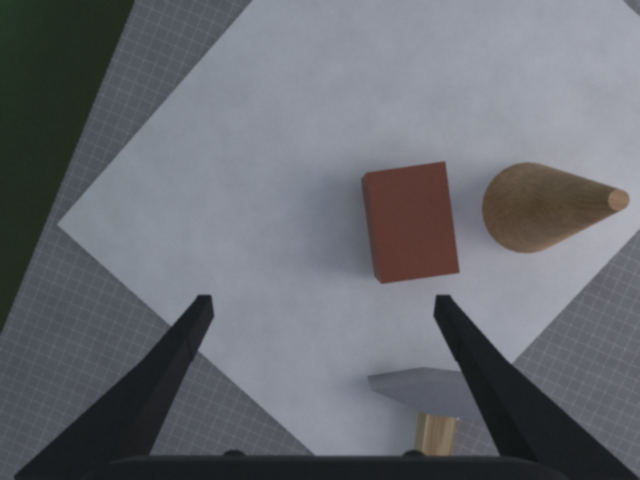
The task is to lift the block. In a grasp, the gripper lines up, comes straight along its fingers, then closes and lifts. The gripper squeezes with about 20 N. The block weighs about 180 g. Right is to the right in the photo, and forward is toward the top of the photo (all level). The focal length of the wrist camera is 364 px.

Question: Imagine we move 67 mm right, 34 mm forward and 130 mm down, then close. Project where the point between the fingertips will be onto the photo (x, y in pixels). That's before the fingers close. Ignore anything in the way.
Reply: (409, 226)

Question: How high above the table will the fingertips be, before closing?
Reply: 32 mm

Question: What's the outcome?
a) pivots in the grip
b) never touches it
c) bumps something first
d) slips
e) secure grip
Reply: e

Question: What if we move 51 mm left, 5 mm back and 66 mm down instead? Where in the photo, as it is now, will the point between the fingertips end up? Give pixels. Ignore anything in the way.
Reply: (239, 290)

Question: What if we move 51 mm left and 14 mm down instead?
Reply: (215, 298)

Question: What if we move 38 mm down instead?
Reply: (323, 290)

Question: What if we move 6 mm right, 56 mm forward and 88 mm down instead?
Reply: (332, 192)

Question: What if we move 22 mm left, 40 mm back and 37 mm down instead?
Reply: (281, 363)

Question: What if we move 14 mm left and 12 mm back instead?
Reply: (290, 332)

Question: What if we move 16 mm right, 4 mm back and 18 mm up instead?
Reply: (366, 327)

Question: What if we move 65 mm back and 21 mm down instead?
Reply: (323, 426)
